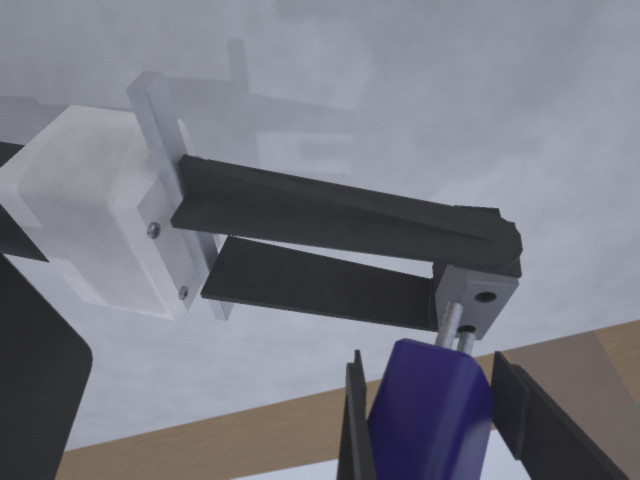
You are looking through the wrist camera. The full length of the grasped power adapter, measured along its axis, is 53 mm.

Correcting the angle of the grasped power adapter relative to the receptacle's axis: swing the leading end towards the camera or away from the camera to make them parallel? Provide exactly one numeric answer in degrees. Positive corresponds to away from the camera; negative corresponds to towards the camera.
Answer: +4
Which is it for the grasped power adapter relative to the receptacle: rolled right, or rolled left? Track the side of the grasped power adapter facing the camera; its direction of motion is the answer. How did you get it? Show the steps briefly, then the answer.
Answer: Across its leading end, its midline runs from [455, 318] to [469, 321]
Matched to the receptacle, that would run from [455, 316] to [469, 322]
So it's rolled about 26° left
Answer: left
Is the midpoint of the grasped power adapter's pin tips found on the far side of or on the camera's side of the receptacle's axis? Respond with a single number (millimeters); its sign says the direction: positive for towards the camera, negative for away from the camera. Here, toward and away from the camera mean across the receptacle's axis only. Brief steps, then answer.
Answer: Leading end at [462, 319], receptacle at [475, 314]
Gap along the axis ≈ 1.0 mm
Pushed straight in, it lands at [462, 316]
Its miss has a component of 1.1 px away from the camera
Scale that way ≈ 1.69 px/mm
Offset = 1.1 / 1.69 = 0.7 mm
Answer: -0.7
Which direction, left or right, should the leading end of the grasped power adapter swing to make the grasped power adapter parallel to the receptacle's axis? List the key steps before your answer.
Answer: Leading end at [462, 319]
30 mm back along its center line: [433, 420]
If it were straight, that would be at [478, 427]
The difference has a component of 44.9 px left
At about 4.07 px/mm, that's 44.9 / 4.07 = 11.0 mm
Its back end leans asin(11.0 / 30) = 22° that way, so its leading end points right
Answer: left
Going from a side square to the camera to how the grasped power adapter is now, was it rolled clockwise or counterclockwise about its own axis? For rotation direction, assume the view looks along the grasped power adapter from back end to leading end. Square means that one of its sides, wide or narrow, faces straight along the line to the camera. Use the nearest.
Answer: counterclockwise
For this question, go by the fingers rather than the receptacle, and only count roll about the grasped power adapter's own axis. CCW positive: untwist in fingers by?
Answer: -29°
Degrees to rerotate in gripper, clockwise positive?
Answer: +29°
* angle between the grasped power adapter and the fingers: 51°
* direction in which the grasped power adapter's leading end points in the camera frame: [0.41, -0.80, 0.44]
